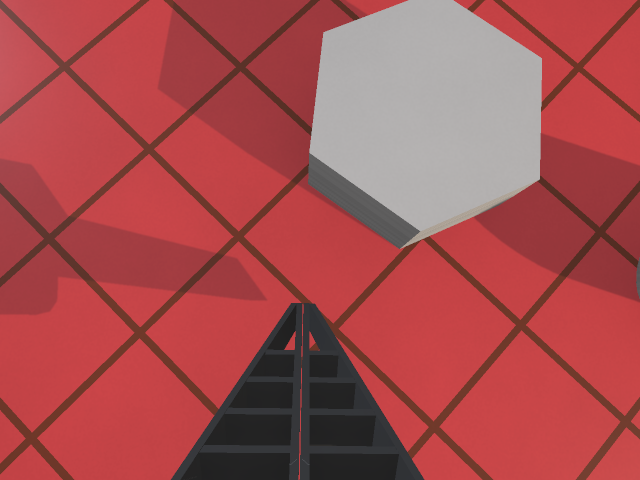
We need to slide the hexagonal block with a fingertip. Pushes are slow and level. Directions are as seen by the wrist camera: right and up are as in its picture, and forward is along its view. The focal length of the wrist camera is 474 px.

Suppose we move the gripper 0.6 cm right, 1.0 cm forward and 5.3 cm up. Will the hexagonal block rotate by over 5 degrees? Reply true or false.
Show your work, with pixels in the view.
The push goes from (302, 316) to (326, 123).
In the view, it goes mostly up.
The center of mass is at (417, 125). Projected to the push's height, it's at (415, 129).
The push's line passes left of the center of mass.
Pushing up, left of the center of mass, turns it clockwise.
Answer: true
